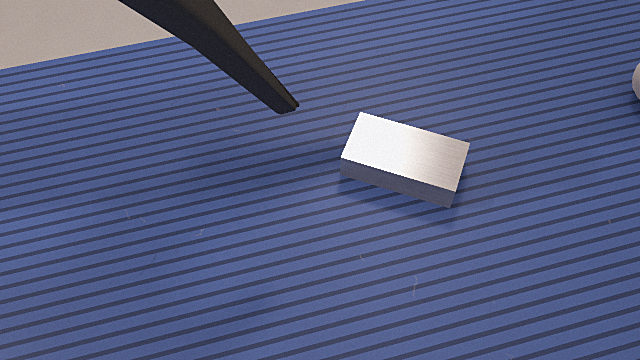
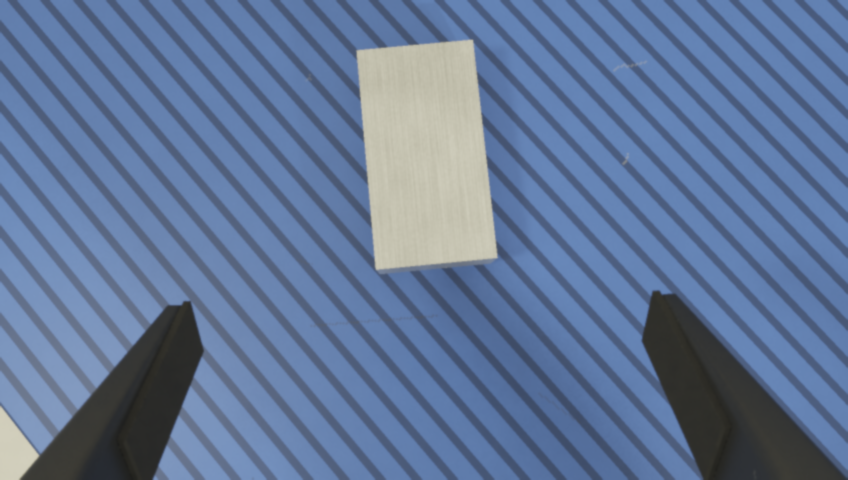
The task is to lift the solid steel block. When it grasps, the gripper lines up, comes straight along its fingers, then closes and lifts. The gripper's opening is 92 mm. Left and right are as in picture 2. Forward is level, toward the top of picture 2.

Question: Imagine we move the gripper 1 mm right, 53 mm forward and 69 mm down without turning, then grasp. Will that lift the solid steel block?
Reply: Yes
